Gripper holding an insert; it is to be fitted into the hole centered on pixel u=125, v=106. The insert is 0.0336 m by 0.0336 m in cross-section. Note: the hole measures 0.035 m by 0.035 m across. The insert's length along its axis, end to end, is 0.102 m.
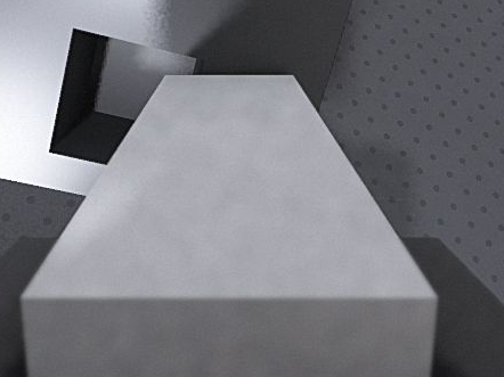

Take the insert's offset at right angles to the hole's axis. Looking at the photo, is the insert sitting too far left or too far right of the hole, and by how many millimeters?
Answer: Too far right, 28.6 mm

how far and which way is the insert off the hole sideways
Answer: 28.6 mm right

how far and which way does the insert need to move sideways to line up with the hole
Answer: 28.6 mm left

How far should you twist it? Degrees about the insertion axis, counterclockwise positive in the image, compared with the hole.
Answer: -14.6

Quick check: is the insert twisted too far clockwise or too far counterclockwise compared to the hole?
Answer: counterclockwise

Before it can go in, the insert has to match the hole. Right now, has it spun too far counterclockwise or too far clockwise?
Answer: counterclockwise

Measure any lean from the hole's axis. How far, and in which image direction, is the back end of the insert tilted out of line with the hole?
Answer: 3.7° to the left

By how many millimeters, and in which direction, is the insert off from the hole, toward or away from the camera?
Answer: 4.3 mm away from the camera

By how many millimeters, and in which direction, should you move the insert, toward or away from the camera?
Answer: 4.3 mm toward the camera
